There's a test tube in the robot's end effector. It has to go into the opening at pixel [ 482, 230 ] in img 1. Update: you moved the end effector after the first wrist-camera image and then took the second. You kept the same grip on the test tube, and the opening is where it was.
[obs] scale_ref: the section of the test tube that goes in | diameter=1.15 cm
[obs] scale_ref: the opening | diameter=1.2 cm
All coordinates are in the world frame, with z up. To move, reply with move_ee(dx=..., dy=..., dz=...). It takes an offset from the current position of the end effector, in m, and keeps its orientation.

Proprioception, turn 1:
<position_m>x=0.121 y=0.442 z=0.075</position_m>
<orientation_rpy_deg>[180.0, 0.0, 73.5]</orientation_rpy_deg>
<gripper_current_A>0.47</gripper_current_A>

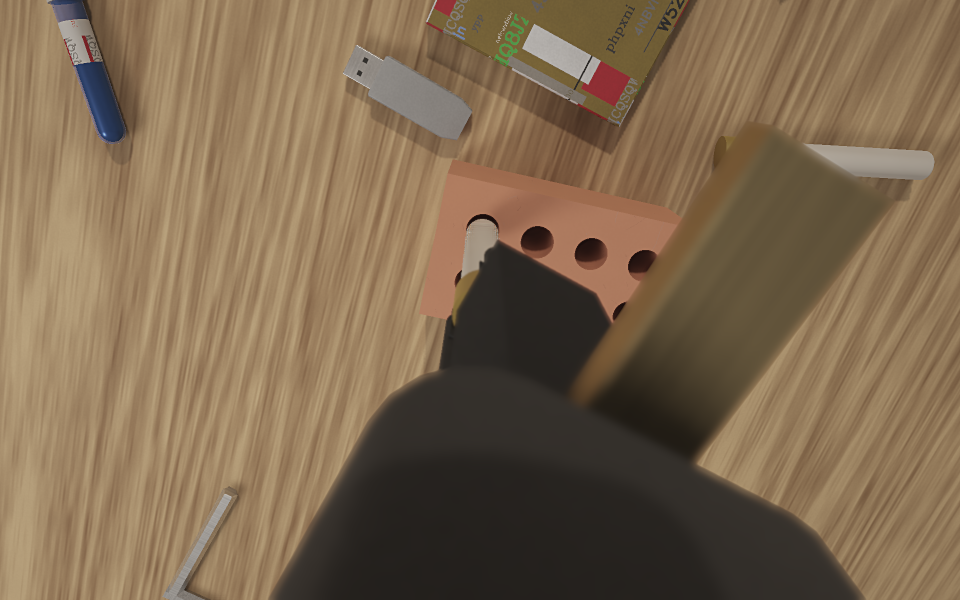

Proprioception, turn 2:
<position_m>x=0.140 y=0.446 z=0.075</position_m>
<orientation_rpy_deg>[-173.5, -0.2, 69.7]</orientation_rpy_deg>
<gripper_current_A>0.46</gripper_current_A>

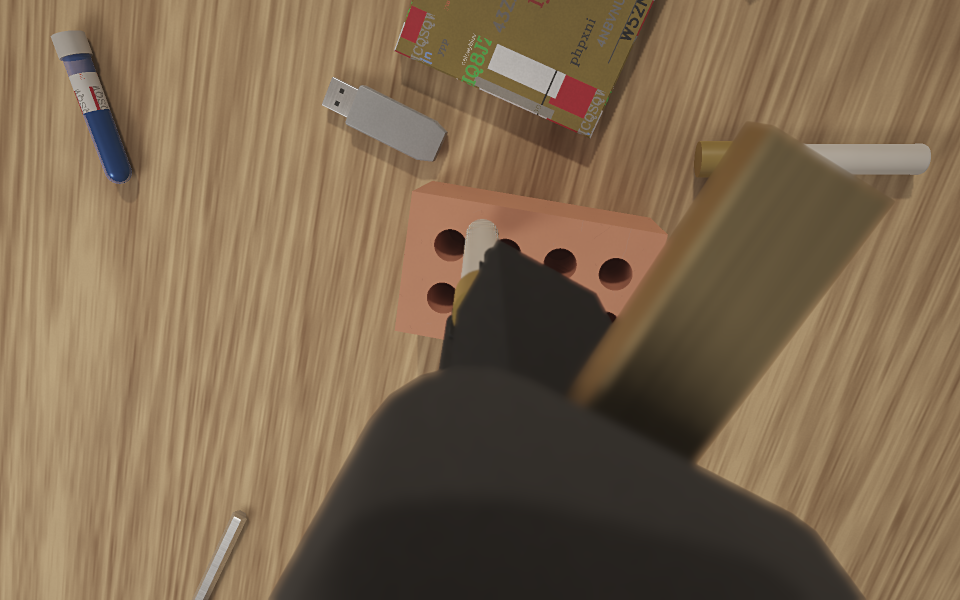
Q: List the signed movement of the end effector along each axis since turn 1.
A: x=0.019 y=0.004 z=0.000
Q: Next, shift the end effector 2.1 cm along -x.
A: move_ee(dx=-0.021, dy=0.000, dz=0.000)
